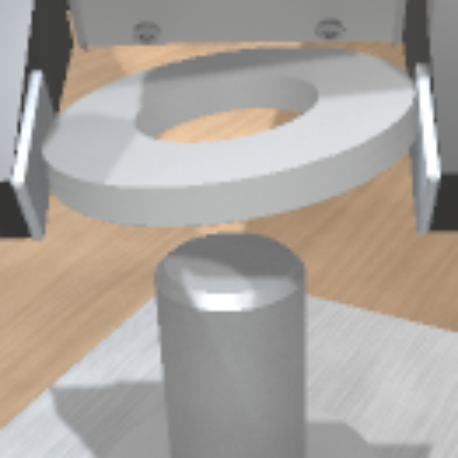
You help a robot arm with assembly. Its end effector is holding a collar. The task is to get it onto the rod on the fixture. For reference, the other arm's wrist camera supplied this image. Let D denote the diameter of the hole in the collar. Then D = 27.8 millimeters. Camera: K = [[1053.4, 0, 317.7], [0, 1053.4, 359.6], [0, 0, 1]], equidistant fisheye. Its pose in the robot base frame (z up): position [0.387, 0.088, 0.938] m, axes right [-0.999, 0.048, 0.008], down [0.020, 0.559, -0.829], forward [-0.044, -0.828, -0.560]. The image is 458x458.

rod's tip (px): [229, 261]
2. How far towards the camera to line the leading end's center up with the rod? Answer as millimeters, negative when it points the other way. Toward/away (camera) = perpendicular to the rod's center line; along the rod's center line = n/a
-8.0
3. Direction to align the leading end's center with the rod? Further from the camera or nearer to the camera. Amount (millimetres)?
8.0 mm further
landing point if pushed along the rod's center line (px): [236, 284]
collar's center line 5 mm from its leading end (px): [226, 111]
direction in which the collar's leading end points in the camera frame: [0.11, 0.82, 0.56]
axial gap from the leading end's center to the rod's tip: 24.9 mm
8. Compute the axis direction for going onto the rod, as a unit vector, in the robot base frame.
[0.00, 0.00, -1.00]
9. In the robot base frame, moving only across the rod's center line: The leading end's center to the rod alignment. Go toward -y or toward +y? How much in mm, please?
7.9 mm -y
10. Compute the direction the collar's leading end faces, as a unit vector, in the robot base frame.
[-0.12, 0.00, -0.99]
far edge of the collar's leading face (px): [229, 83]
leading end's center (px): [231, 142]
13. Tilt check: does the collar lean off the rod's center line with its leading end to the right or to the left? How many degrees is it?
7 deg right
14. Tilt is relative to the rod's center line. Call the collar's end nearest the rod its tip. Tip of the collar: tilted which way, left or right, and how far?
7° to the right
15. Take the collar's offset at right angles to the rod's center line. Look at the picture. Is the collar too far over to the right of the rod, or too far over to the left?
right
